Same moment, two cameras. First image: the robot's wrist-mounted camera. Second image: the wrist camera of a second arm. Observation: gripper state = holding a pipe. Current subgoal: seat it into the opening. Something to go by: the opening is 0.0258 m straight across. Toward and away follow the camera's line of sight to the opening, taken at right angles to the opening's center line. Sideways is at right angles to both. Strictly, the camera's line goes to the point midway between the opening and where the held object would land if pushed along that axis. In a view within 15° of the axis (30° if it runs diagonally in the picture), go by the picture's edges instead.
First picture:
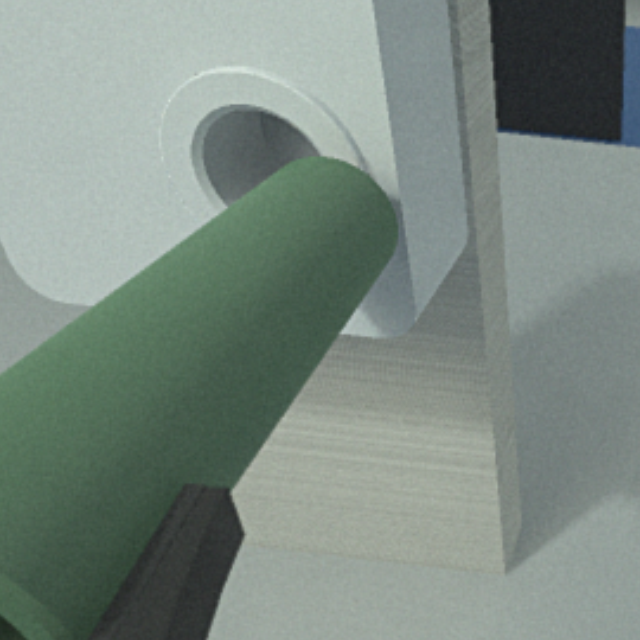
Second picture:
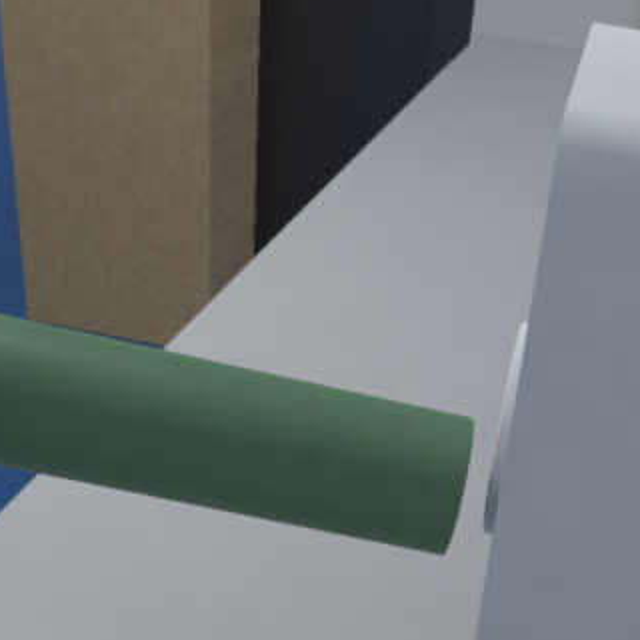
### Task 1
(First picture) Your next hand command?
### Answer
Tilt the pipe's rear end 10.3 deg further from the camera, pivoting on its tip. Move the pipe 13.4 mm toward the top of the picture and 8.2 mm further from the camera. Then slide it straight in.
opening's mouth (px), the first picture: (265, 178)
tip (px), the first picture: (331, 222)
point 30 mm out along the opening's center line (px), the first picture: (180, 244)
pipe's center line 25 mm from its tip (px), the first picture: (287, 268)
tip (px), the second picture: (457, 485)
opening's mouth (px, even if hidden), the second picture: (503, 426)
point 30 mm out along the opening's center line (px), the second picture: (352, 397)
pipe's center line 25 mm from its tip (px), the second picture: (321, 457)
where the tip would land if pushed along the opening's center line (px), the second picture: (488, 491)
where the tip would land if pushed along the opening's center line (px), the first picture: (343, 210)

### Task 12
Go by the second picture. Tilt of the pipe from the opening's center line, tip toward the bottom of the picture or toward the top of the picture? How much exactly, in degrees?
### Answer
1.2 deg down
